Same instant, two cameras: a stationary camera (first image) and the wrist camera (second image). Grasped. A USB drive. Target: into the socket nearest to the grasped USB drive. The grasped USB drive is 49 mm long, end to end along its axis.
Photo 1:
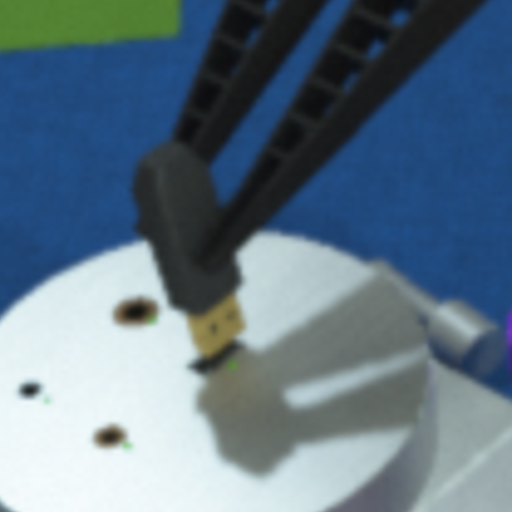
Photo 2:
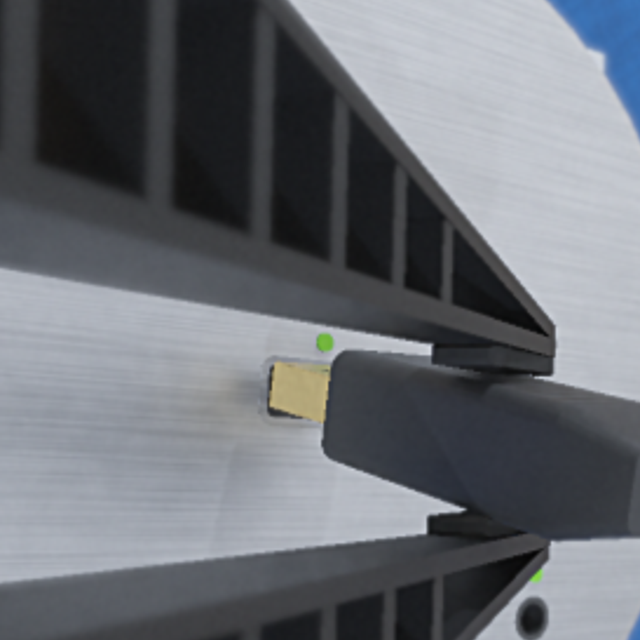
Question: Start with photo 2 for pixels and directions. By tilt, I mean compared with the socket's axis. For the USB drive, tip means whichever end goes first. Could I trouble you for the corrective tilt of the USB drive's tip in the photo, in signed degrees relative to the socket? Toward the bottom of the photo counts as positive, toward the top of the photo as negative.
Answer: +9°
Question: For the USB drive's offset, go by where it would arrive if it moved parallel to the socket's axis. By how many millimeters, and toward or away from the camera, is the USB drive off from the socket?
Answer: 2.1 mm toward the camera.
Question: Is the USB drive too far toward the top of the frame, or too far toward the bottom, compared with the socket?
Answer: Too far toward the top
